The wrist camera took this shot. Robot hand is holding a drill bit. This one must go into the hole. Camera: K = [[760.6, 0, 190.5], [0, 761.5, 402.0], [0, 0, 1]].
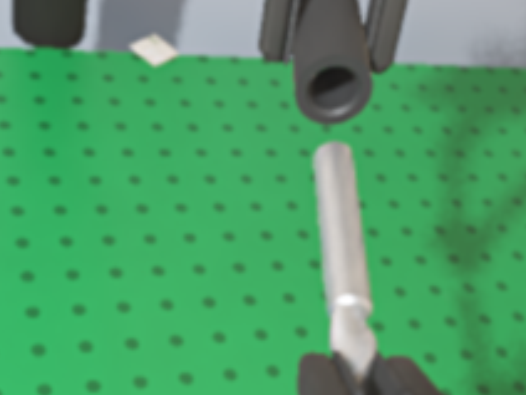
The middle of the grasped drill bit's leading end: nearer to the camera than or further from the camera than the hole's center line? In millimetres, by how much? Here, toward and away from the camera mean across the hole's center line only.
further, 8.0 mm
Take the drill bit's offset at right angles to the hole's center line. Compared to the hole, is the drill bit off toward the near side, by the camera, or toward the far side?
Toward the far side, 8.0 mm.
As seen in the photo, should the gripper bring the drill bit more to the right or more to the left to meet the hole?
It should bring it more to the right.
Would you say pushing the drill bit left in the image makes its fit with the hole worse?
Yes
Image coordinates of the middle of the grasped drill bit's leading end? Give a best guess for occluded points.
[332, 155]
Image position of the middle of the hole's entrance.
[333, 91]
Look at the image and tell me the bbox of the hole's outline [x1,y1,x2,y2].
[309, 69, 357, 112]
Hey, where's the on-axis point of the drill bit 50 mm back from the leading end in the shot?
[356, 369]
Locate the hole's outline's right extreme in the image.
[357, 86]
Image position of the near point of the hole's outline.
[331, 69]
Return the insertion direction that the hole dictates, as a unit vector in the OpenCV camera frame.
[0.04, -0.82, 0.57]
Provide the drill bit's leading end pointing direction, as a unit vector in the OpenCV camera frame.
[0.04, -0.82, 0.57]
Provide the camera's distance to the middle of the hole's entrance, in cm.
15.3 cm
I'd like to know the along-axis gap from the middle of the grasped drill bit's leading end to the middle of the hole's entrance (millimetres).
7.9 mm
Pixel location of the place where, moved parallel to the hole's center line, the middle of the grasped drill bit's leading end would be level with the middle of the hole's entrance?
[329, 129]
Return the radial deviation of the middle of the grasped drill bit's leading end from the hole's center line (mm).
8.1 mm
